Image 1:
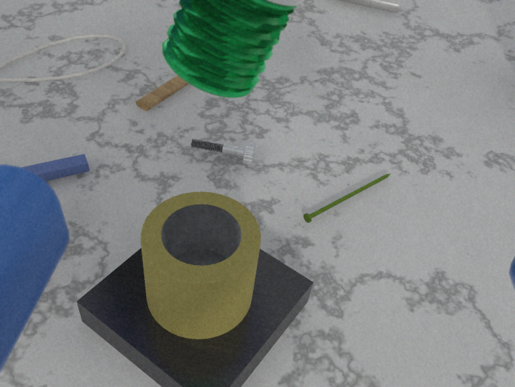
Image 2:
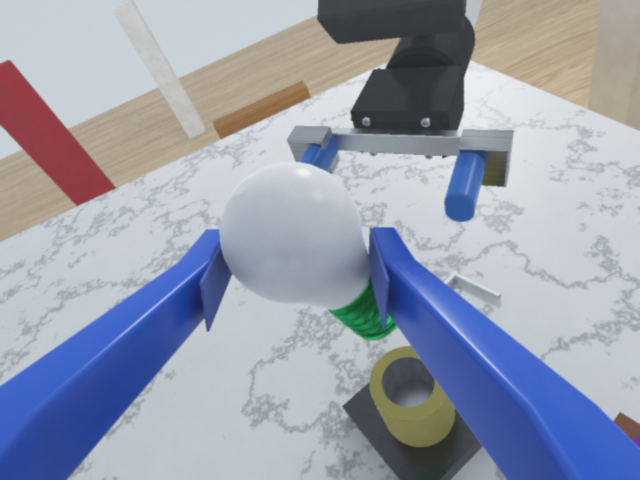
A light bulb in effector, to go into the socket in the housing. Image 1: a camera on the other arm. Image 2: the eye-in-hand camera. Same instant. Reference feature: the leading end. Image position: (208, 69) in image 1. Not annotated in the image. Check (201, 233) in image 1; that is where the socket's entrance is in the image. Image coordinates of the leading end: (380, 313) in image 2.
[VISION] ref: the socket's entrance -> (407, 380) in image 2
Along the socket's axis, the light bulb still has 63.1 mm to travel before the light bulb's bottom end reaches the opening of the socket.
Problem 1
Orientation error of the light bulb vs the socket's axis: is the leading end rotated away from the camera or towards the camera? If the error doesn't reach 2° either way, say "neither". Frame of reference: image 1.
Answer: towards

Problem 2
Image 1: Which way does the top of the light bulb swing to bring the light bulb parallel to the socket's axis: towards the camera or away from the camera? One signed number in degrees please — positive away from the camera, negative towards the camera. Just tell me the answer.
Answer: -4

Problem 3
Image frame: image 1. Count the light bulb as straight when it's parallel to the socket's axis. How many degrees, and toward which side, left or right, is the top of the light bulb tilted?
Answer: 20 degrees, right

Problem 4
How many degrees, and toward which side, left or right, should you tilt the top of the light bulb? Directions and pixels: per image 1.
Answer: 20 degrees, left

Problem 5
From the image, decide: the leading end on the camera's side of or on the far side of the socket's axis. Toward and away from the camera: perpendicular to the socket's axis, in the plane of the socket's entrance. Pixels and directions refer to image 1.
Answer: far side

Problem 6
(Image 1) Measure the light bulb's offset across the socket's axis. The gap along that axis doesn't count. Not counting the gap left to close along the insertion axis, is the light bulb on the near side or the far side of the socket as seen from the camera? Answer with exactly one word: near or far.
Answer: far
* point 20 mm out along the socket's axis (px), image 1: (202, 191)
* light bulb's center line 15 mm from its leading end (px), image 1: (231, 17)
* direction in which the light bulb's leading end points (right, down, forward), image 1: [-0.43, 0.69, 0.58]
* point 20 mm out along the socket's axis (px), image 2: (400, 361)
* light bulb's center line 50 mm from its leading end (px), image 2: (302, 243)
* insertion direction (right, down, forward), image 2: [0.31, 0.70, 0.65]
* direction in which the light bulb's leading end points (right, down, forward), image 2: [0.62, 0.60, 0.51]
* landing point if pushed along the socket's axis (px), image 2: (406, 383)
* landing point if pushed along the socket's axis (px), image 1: (203, 230)

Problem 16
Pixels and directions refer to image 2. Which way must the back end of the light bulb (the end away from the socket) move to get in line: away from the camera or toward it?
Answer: Toward it

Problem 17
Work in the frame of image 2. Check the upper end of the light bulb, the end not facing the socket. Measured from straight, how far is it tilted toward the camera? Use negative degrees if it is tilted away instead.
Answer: -6°
